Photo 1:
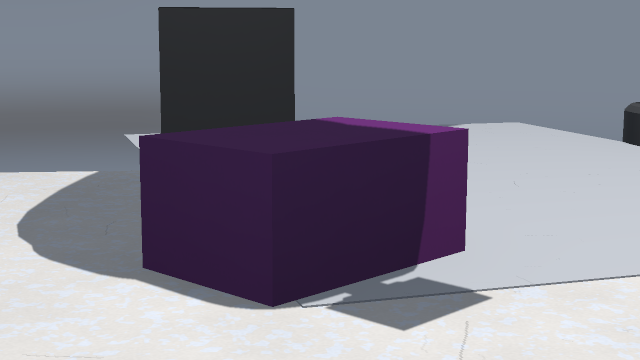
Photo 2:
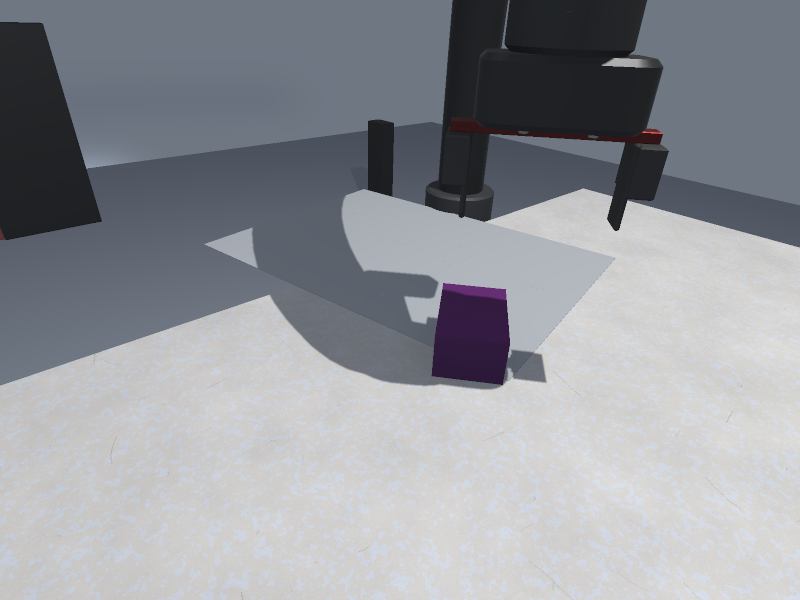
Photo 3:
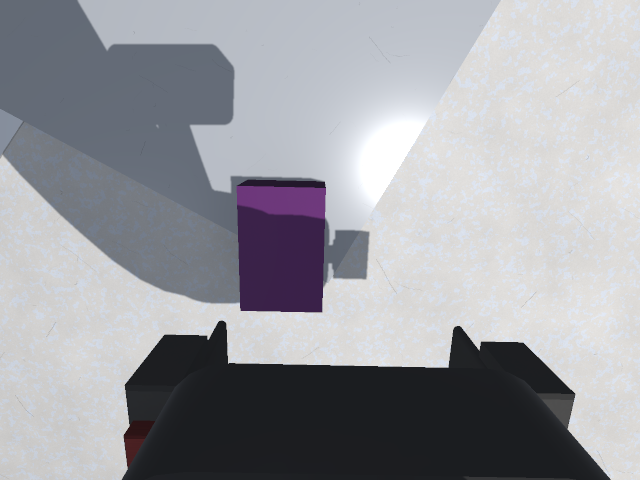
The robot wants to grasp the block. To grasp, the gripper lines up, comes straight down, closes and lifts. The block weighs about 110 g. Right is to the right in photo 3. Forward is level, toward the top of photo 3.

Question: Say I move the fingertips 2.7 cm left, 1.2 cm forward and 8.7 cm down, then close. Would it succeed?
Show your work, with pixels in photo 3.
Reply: Open fingertips: [214, 248] and [356, 252]
Their height above the table: 2.1 cm
Way in: clear.
The fingers overlap it by 1.2 cm from their tips.
Width at the pads: 4.7 cm
Once gripped, the pads press on it head-on.
Weight: about 110 g
Center of mass: [283, 244], 0.3 cm horizontally from the middle of where it's gripped
The pads can hold that.
Answer: Yes
